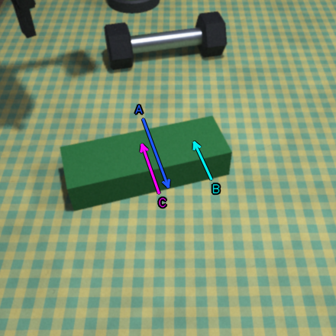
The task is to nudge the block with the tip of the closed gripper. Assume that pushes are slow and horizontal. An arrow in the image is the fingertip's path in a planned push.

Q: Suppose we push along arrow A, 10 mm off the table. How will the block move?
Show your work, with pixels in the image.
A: The push goes from (143, 119) to (168, 186).
In the image, it goes mostly down.
The center of mass is at (146, 161). Projected to the push's height, it's at (147, 166).
The push's line passes right of the center of mass.
Pushing down, right of the center of mass, turns it clockwise.
Answer: It slides, and turns clockwise by about 40° (seen from above).
